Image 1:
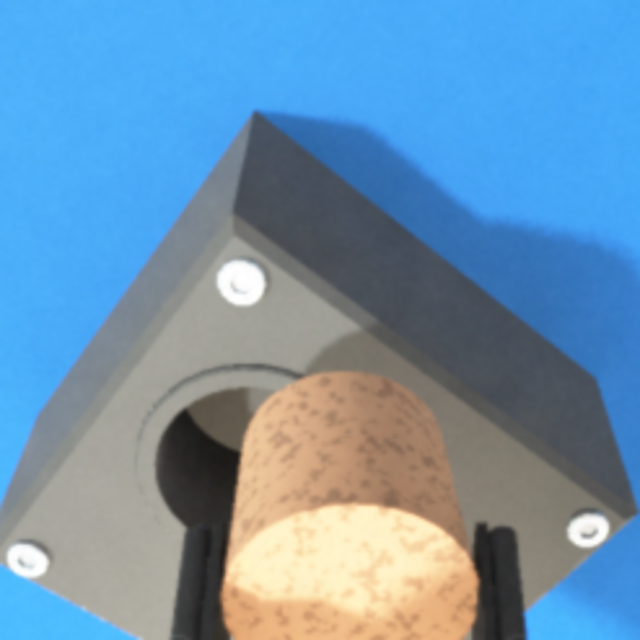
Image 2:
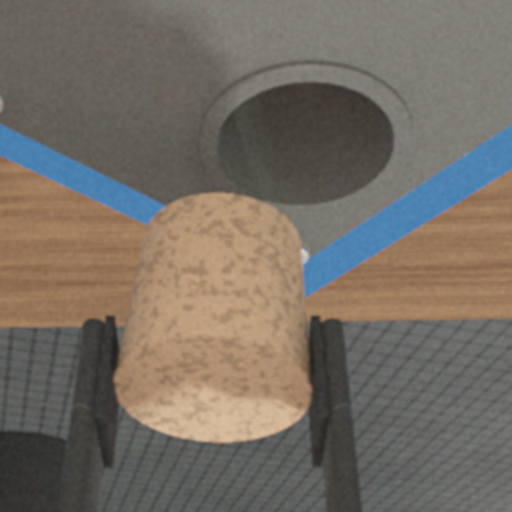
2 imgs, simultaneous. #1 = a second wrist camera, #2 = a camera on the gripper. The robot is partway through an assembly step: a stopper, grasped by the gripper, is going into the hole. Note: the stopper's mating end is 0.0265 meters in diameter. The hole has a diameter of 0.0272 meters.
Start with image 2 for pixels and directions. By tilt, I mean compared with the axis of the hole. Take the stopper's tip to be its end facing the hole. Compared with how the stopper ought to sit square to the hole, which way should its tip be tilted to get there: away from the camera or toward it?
Toward it

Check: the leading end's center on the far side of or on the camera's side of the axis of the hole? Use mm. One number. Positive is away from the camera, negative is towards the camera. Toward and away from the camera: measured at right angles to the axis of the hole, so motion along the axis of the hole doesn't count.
9.7

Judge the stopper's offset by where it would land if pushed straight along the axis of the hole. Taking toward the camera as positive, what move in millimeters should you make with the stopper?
9.7 mm

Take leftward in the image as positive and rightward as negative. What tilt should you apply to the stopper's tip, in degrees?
2°

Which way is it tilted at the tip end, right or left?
right

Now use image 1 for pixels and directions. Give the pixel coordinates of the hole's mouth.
x=254, y=474

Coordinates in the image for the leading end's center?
x=343, y=456

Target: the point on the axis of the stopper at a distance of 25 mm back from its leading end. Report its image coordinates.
x=350, y=594

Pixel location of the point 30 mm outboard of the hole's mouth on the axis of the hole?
x=237, y=612

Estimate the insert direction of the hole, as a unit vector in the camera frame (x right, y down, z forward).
[-0.01, -0.63, 0.77]

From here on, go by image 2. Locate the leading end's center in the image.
x=222, y=250

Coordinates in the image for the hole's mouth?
x=304, y=148

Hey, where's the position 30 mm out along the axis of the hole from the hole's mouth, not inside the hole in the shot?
x=311, y=315

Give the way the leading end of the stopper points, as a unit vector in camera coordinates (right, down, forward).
[0.05, -0.84, 0.54]

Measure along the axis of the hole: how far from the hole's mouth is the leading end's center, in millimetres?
11.7 mm

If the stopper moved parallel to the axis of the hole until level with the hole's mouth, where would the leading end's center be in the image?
x=222, y=191

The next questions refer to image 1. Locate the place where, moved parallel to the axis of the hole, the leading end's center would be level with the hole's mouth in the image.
x=344, y=409

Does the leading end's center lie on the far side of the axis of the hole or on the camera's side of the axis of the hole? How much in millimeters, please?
camera's side, 11.4 mm

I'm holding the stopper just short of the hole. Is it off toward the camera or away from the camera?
It's off toward the camera.
